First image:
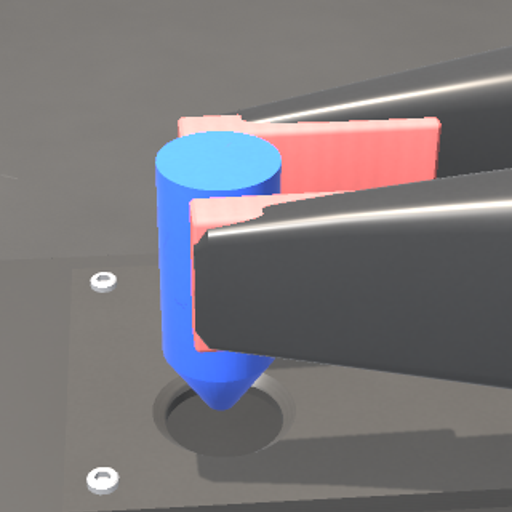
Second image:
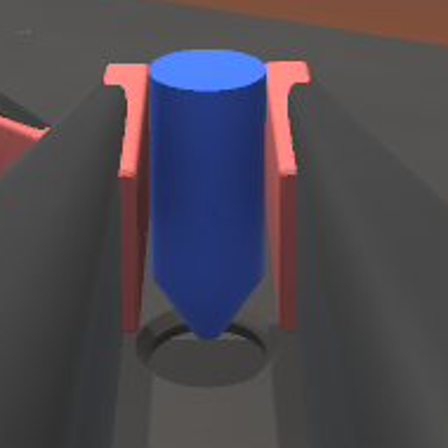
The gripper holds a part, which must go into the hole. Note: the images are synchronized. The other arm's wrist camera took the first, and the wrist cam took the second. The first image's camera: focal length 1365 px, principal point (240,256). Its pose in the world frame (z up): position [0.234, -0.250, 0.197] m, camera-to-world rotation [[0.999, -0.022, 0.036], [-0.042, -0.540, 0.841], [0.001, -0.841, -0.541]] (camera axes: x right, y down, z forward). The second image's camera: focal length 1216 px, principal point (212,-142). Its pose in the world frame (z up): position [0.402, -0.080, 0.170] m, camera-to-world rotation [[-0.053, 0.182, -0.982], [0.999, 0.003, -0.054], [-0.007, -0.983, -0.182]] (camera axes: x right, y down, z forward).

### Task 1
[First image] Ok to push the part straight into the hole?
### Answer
Yes. It's lined up and straight, so push it straight in.
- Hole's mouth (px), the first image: (224,409)
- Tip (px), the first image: (221,401)
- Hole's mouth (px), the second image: (207,343)
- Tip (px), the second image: (207,331)
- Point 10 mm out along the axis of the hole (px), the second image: (207,281)
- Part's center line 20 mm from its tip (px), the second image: (207,205)
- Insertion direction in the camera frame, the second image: [0.01, 0.98, 0.18]
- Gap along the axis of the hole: 1.5 mm
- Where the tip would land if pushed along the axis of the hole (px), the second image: (208,341)
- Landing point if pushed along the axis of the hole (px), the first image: (221,409)
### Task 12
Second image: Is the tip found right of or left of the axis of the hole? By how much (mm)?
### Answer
0.0 mm
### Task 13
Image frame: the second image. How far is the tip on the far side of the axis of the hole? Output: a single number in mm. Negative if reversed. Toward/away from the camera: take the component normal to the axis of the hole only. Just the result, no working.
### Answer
0.5
